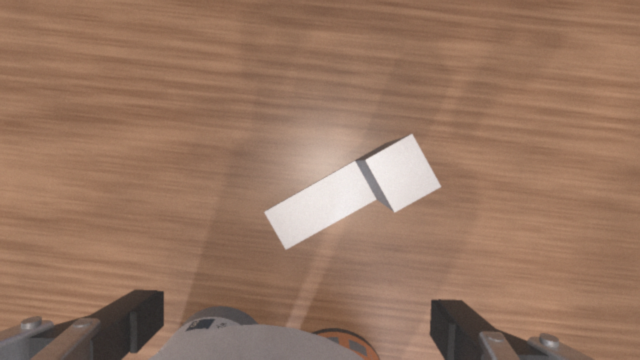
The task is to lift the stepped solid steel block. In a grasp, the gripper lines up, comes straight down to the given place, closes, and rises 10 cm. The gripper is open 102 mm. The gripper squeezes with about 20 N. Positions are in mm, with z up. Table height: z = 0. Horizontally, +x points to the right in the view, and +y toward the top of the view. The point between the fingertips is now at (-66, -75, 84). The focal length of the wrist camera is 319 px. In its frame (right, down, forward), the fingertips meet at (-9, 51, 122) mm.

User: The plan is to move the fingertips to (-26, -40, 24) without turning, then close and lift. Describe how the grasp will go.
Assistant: A finger catches its edge, and pushes it aside.

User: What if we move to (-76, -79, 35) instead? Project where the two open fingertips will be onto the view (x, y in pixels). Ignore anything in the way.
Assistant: (190, 275) and (379, 280)

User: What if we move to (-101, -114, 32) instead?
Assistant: (151, 333) and (333, 339)
